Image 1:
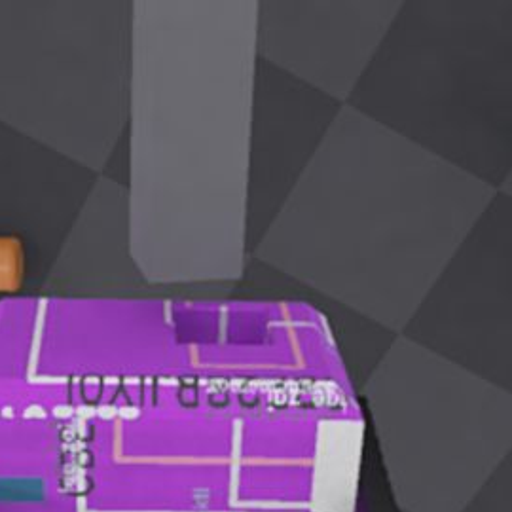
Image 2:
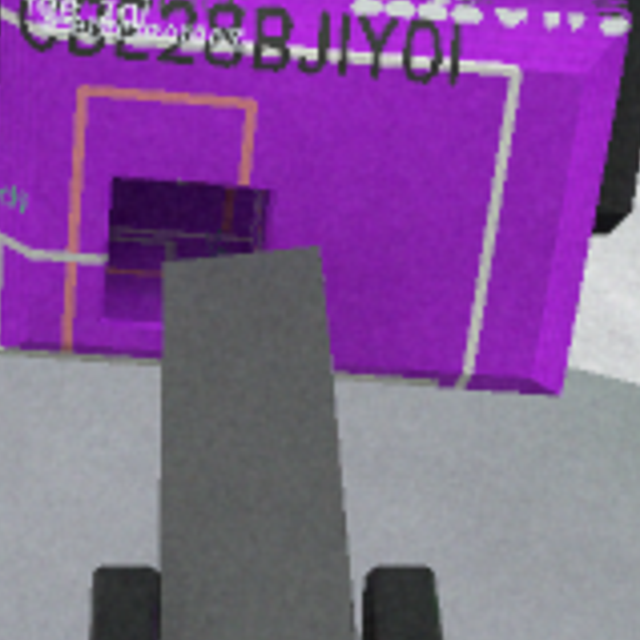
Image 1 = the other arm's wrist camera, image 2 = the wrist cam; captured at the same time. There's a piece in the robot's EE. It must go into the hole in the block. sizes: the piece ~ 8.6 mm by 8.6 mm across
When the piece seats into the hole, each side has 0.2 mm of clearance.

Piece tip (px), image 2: (250, 323)
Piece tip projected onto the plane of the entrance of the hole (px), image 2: (248, 277)
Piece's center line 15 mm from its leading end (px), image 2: (255, 464)
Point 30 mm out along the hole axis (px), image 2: (184, 545)
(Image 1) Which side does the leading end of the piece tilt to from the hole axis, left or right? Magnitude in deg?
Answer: 0.0°
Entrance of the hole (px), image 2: (184, 257)
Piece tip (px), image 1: (184, 264)
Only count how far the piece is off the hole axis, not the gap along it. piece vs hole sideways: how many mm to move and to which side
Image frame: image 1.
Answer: 4 mm, right
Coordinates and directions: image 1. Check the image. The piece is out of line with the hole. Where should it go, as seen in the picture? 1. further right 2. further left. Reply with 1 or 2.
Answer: 1
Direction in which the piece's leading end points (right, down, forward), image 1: [-0.02, 0.88, 0.47]
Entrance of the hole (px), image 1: (221, 324)
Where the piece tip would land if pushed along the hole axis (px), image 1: (181, 320)
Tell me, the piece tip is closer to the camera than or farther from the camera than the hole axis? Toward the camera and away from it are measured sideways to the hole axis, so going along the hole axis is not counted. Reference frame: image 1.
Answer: Farther
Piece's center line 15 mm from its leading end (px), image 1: (190, 100)
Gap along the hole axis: 6 mm
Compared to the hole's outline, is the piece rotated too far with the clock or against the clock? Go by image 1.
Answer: against
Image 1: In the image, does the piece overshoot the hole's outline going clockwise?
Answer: No.
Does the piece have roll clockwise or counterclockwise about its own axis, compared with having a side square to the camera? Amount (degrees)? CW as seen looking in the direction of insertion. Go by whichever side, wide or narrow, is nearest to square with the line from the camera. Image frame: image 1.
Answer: 14.5° counterclockwise
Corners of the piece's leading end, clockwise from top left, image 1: (129, 252), (216, 247), (241, 278), (148, 283)
